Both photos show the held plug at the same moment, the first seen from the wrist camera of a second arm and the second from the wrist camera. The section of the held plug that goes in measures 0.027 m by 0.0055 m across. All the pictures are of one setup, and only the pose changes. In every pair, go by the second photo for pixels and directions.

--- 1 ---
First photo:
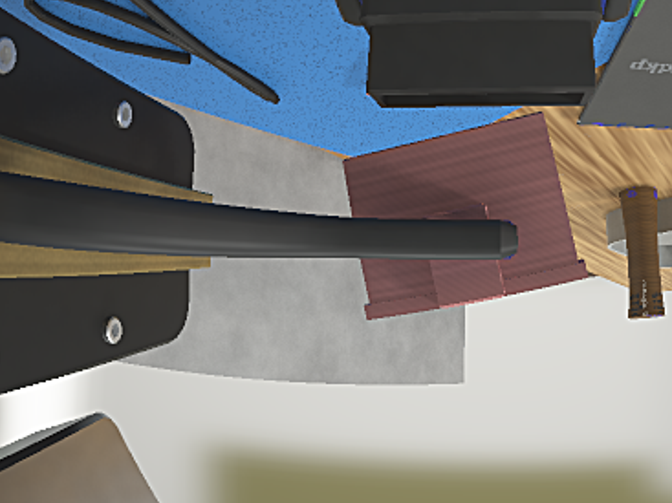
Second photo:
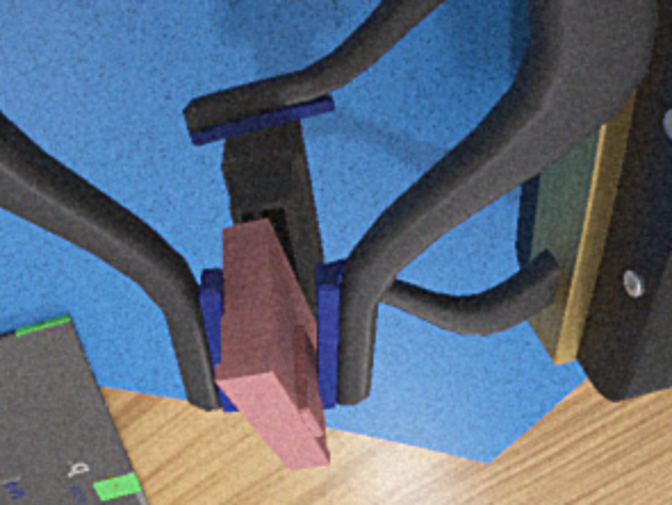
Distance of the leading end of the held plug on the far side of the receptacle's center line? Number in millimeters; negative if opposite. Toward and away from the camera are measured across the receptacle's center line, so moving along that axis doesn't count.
-5
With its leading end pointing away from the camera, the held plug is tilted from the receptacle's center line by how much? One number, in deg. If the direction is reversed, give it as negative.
-11.9
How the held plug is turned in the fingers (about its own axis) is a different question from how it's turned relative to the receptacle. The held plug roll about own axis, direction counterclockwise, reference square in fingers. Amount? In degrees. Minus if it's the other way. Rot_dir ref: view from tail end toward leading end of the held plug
12.9
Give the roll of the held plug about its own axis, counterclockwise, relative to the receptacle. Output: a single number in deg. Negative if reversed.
6.1
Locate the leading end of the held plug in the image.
(277, 283)
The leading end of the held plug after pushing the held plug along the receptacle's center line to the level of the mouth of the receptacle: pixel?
(276, 258)

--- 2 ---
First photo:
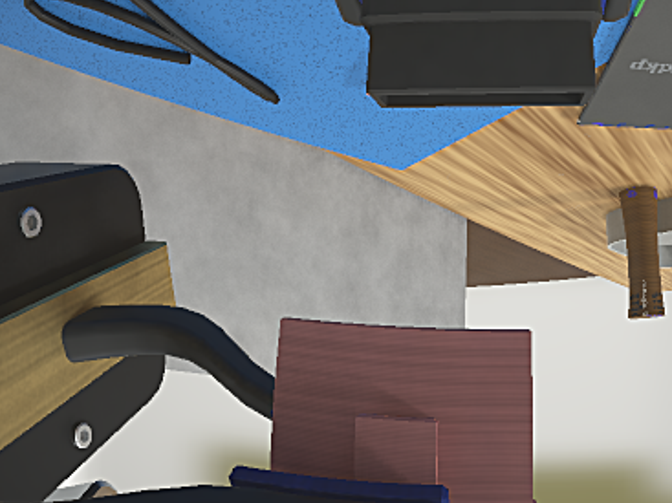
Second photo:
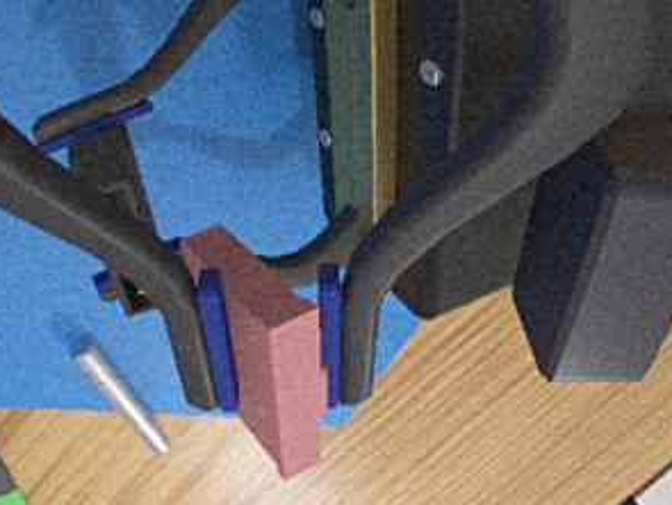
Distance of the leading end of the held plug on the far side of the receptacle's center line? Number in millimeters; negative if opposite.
-8
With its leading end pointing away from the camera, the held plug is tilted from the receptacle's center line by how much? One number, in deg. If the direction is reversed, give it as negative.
0.9
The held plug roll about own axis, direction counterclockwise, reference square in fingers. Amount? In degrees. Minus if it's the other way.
0.6
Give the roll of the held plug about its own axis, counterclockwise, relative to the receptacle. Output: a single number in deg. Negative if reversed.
-2.5
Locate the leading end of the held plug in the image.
(213, 308)
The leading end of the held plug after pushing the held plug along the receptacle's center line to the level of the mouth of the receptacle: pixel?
(179, 201)
